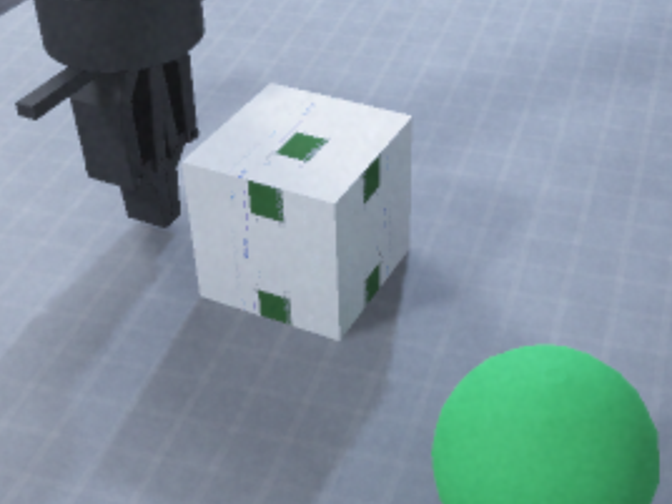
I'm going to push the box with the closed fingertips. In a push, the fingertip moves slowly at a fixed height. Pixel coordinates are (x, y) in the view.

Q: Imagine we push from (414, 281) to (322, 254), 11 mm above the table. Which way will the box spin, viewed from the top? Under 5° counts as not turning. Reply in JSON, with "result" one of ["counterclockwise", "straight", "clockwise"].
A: {"result": "straight"}
